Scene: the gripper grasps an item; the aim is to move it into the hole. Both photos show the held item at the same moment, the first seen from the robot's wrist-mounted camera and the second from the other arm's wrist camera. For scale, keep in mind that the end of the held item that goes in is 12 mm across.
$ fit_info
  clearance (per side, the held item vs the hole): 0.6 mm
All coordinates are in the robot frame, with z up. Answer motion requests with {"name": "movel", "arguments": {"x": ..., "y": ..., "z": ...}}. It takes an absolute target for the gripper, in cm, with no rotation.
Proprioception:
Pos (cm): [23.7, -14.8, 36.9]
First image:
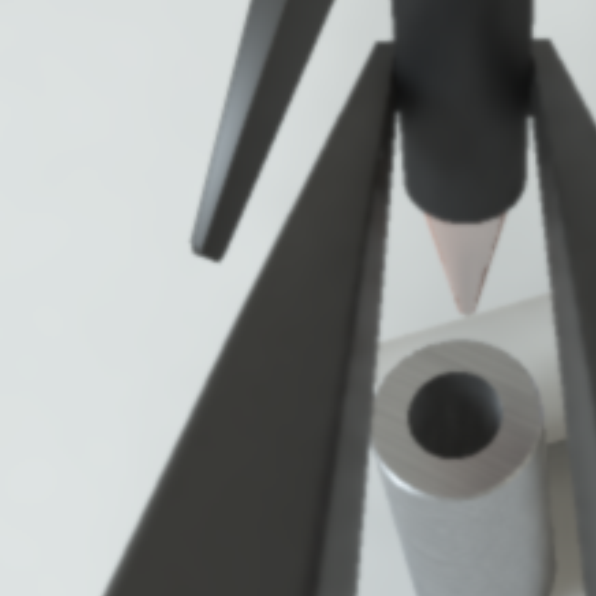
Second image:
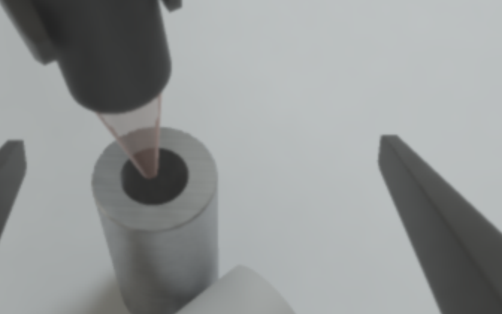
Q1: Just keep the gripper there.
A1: {"name": "movel", "arguments": {"x": 23.7, "y": -14.8, "z": 36.9}}
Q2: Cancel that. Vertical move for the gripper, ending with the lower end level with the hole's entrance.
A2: {"name": "movel", "arguments": {"x": 23.7, "y": -14.8, "z": 35.5}}
